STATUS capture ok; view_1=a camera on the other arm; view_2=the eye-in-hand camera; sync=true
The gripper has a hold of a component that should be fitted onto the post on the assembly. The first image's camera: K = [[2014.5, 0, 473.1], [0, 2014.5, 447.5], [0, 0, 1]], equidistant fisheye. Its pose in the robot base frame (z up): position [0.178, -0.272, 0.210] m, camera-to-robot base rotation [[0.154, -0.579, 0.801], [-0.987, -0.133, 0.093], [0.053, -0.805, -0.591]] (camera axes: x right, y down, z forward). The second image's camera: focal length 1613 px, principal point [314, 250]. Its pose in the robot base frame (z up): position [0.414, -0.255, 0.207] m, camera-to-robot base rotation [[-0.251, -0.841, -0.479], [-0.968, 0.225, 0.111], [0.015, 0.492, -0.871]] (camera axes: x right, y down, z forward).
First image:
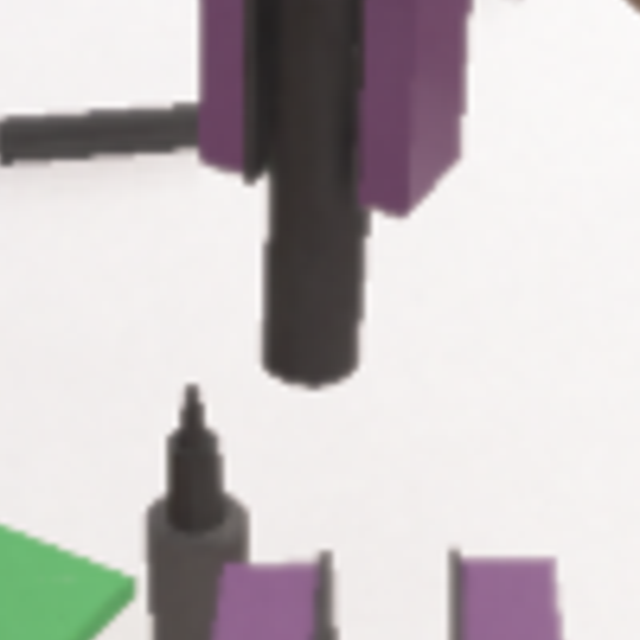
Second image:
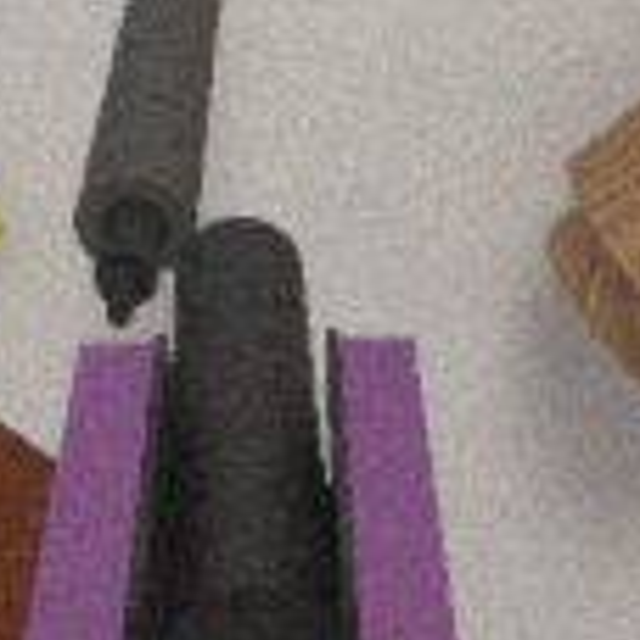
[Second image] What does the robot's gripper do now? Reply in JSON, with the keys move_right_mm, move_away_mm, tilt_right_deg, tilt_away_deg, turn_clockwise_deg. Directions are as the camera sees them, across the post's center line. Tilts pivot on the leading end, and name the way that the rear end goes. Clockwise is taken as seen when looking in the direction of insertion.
{"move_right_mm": -9.6, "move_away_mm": 8.0, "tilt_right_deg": -3, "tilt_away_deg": 0, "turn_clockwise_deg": 0}
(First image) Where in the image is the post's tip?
[191, 389]
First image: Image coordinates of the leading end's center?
[309, 361]
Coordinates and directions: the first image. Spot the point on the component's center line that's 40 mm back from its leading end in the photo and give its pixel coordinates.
[330, 16]
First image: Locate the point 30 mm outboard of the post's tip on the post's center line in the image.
[184, 136]
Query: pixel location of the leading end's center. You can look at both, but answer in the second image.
[239, 270]
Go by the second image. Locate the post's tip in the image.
[119, 319]
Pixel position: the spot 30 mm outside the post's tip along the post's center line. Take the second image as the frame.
[80, 543]
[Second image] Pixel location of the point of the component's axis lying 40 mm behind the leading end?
[252, 596]
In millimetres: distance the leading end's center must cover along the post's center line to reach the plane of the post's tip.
2.9 mm
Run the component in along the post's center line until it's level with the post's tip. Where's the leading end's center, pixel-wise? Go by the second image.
[240, 253]
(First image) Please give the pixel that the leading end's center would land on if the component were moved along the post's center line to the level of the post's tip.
[309, 384]
